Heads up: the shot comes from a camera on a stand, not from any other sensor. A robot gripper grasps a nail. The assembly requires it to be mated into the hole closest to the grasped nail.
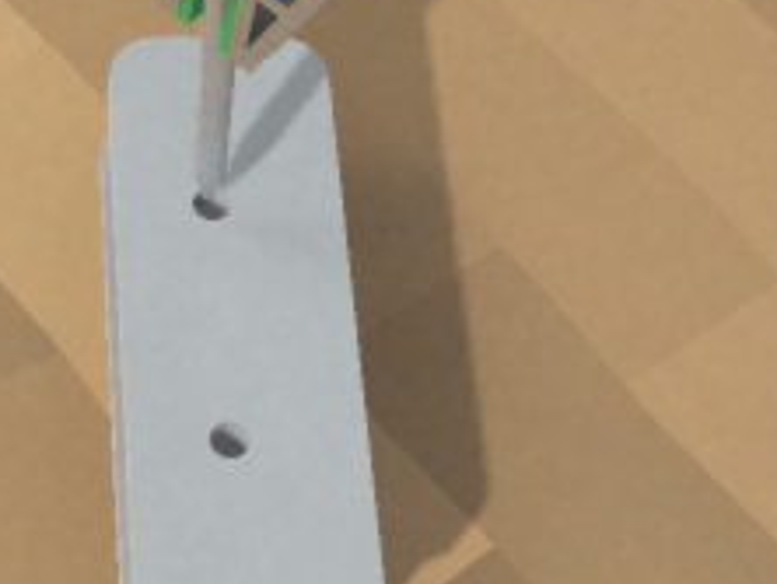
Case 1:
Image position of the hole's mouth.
(211, 204)
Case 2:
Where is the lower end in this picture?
(207, 198)
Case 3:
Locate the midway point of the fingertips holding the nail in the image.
(216, 25)
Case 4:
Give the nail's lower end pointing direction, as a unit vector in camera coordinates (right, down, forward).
[0.05, 0.50, 0.86]
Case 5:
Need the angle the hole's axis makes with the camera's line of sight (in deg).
32°
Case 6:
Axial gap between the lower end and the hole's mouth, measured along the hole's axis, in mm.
3 mm
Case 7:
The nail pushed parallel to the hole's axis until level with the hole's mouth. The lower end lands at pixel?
(205, 210)
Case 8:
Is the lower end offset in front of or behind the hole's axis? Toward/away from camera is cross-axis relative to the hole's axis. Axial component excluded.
In front
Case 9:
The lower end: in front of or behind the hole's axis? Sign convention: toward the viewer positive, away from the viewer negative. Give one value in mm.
1
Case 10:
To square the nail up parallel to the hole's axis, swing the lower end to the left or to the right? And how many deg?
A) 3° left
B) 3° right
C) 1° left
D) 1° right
A
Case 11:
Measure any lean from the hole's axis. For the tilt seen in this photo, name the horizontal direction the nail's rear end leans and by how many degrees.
Left, 3°
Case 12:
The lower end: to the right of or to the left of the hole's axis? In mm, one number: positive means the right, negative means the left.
-1
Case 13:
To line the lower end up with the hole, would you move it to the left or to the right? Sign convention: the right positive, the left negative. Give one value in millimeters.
1
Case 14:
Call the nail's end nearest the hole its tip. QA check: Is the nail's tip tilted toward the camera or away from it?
The tip is tilted 2° away from the camera.
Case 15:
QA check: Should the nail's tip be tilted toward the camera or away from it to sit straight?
The tip should be tilted 2° toward the camera.
